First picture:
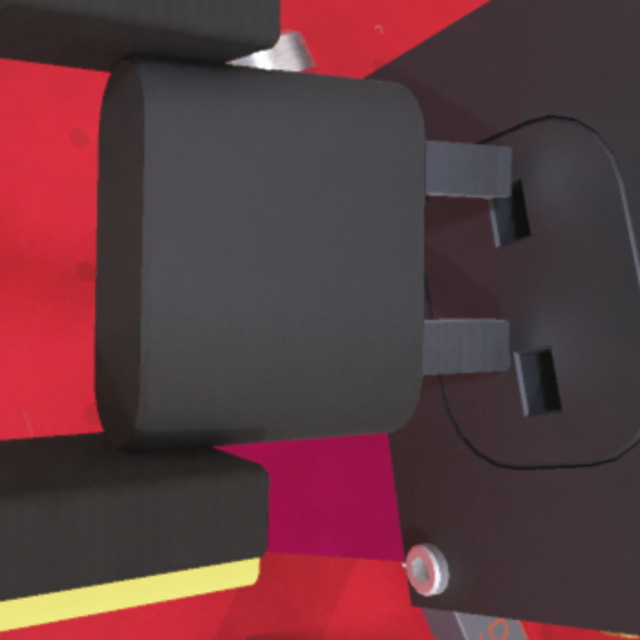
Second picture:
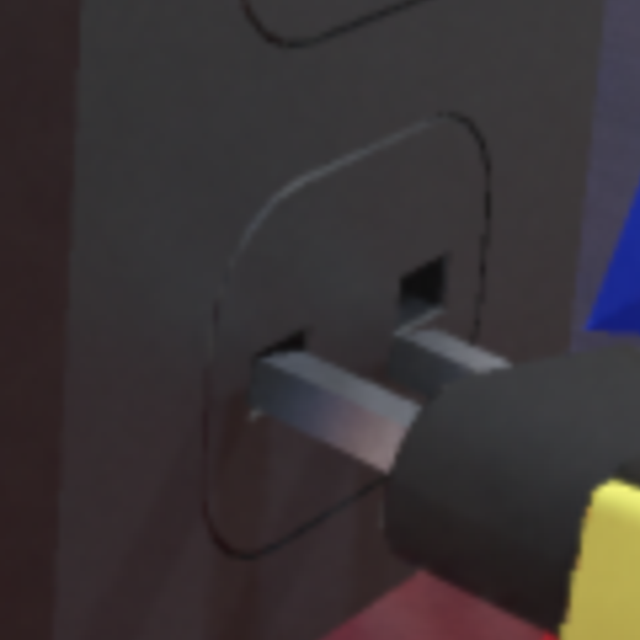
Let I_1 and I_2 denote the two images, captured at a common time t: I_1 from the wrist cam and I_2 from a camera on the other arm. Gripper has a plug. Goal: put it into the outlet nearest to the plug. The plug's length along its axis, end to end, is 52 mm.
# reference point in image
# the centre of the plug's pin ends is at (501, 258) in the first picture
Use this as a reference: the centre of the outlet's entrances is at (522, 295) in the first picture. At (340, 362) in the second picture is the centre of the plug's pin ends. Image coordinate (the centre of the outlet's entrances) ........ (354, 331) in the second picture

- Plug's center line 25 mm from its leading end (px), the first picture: (337, 256)
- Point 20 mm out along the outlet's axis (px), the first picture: (402, 295)
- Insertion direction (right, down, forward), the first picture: [0.87, 0.03, 0.49]
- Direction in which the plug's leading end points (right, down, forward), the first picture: [0.91, 0.02, 0.42]
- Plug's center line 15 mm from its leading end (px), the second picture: (485, 430)
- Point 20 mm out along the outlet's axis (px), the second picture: (551, 402)
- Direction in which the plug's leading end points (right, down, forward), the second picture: [-0.80, -0.31, 0.52]
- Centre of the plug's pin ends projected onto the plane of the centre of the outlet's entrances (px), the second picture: (321, 355)
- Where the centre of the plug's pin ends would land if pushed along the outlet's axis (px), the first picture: (512, 258)
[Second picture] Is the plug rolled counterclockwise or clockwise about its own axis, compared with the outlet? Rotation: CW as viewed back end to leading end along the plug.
Clockwise
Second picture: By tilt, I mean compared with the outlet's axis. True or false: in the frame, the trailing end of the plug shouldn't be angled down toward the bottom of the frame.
True
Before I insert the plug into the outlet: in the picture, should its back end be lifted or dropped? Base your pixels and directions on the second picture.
Lifted
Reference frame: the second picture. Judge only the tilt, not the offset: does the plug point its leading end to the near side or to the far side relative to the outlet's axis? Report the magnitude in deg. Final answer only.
2° to the near side
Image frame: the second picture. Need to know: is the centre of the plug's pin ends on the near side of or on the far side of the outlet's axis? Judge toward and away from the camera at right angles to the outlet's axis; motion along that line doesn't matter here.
Near side
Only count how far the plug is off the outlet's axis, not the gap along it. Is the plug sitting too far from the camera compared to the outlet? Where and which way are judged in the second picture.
No
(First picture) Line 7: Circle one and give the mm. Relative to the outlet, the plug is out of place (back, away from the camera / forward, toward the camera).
Back, away from the camera, 1.7 mm
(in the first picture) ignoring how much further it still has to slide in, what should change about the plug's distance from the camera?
make it closer
